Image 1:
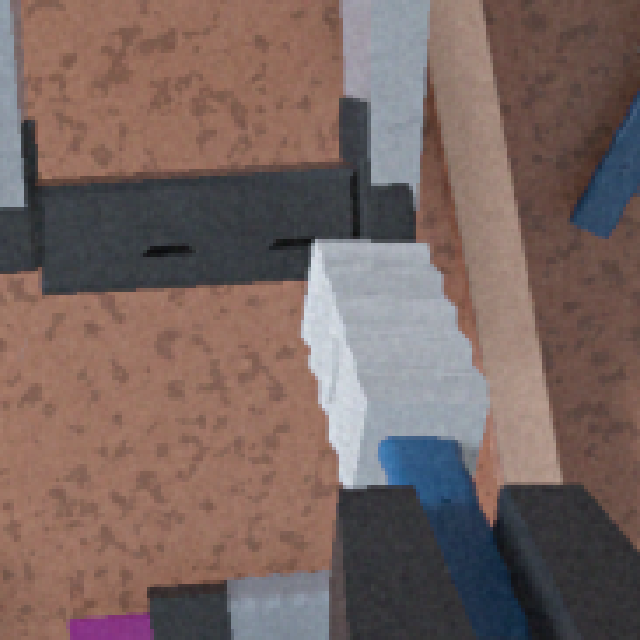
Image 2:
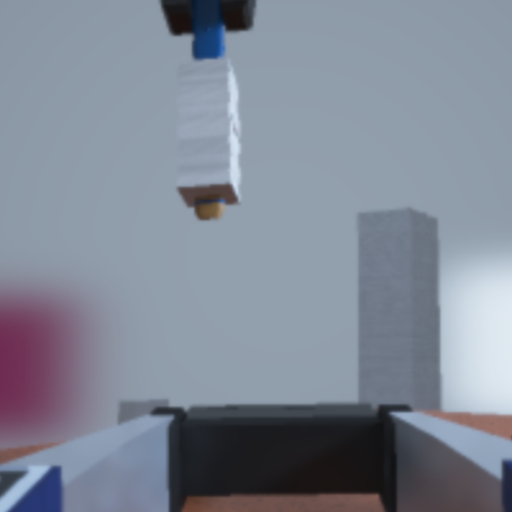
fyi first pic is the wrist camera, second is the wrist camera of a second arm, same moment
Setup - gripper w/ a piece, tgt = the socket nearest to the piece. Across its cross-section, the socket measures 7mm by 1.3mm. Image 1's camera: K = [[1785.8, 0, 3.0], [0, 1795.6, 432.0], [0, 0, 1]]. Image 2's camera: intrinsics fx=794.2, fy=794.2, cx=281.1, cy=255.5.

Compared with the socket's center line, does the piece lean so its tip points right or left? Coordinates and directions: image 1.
Left

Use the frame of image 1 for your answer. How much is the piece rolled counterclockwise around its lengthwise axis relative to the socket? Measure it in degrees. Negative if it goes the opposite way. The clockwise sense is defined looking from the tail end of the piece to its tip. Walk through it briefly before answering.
Across its tip, its midline runs from (335,265) to (375,266)
Matched to the socket, that would run from (335,267) to (376,264)
So it's rolled about 6° clockwise
So: -6

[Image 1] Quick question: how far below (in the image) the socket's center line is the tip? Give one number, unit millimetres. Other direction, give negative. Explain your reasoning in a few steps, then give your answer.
Tip at (355,266), socket at (296,243)
Gap along the axis ≈ 41.4 mm
Pushed straight in, it lands at (312,228)
Its miss has a component of 14.4 px up in the image
Scale that way ≈ 7.71 px/mm
Offset = 14.4 / 7.71 = 1.9 mm
So: -1.9

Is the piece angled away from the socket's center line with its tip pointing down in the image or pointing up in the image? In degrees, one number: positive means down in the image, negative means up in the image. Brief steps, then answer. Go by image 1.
Tip at (355,266)
50 mm back along its center line: (449,542)
If it were straight, that would be at (440,339)
The difference has a component of 211.7 px down in the image
At about 11.94 px/mm, that's 211.7 / 11.94 = 17.7 mm
Its tail end leans asin(17.7 / 50) = 21° that way, so its tip points up in the image
So: -21

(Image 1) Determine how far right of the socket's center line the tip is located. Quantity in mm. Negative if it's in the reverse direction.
2.1

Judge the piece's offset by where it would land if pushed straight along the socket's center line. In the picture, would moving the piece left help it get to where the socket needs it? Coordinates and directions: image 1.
Yes
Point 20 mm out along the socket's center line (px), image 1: (313,260)
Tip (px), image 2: (209,219)
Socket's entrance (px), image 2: (223,409)
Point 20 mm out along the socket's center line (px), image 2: (221,317)
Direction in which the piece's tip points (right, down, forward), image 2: [0.04, 0.95, -0.32]
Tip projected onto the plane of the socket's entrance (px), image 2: (212,411)
